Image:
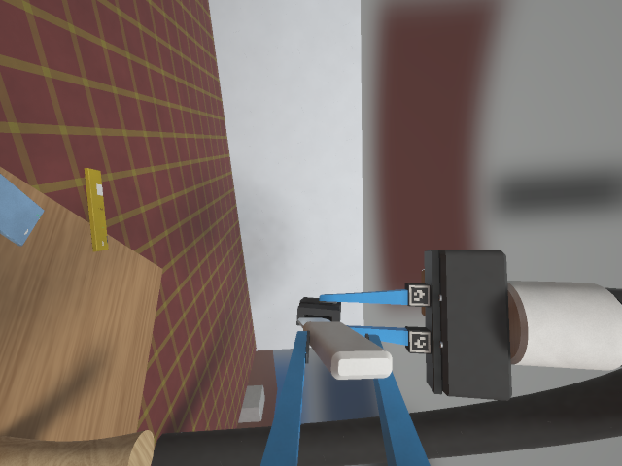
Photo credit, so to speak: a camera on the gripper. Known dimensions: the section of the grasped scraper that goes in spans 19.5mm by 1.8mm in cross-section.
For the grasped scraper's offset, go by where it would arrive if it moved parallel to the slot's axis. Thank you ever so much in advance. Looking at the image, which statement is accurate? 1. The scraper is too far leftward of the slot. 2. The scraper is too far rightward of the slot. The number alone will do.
1
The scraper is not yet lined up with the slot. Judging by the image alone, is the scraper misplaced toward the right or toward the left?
Toward the left
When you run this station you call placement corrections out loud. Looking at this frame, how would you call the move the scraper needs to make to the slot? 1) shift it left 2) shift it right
2
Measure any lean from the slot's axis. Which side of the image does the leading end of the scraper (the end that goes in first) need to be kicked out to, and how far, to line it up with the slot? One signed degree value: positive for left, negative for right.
-17°
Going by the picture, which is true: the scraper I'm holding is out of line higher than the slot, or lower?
higher
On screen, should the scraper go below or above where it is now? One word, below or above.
below
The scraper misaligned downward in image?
No
